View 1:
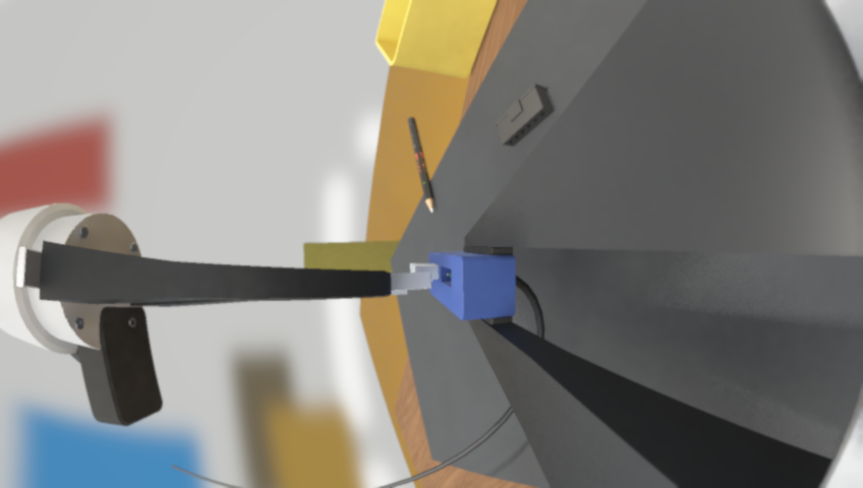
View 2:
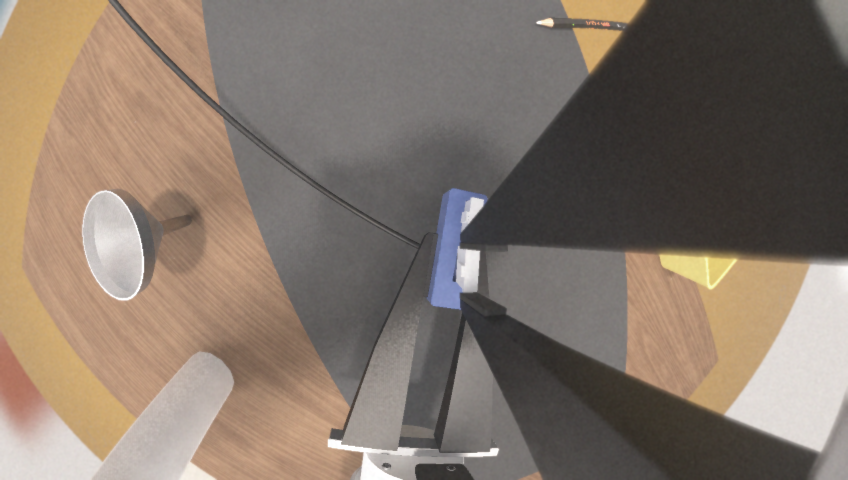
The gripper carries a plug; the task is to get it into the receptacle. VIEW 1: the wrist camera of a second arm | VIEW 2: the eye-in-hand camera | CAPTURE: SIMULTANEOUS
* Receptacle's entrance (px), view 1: (445, 276)
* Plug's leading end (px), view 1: (425, 281)
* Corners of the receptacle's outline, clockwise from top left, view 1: (440, 265), (451, 269), (451, 287), (440, 281)
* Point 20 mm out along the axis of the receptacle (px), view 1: (385, 277)
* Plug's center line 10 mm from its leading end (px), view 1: (395, 282)
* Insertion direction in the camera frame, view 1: [0.98, -0.02, 0.17]
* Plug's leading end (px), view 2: (462, 263)
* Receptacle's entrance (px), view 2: (461, 264)
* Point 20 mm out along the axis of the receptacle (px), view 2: (474, 269)
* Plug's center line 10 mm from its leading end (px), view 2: (468, 268)
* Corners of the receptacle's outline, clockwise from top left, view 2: (458, 245), (470, 248), (464, 283), (452, 281)
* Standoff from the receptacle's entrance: 6.9 mm
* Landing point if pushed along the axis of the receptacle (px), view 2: (458, 262)
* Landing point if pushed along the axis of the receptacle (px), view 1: (445, 280)

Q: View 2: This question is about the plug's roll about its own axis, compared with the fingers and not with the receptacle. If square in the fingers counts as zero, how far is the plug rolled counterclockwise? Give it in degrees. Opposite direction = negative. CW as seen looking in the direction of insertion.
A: -1

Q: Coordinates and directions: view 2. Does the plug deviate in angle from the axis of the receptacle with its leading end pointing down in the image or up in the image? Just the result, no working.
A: Up

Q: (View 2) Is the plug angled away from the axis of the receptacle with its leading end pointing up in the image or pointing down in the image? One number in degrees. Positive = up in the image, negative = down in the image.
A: 7

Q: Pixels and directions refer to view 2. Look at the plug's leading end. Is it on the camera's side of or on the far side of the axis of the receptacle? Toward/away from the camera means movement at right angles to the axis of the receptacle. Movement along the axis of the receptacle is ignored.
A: Camera's side

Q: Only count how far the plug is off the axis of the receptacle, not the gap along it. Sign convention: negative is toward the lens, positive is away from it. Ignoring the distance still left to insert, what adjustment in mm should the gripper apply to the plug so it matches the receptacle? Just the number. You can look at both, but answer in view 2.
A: 1.6

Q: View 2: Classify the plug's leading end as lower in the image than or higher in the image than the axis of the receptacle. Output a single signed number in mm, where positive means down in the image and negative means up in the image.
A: -0.5

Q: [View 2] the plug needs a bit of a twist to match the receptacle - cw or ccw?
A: cw

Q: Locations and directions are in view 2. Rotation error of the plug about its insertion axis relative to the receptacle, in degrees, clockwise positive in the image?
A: -9
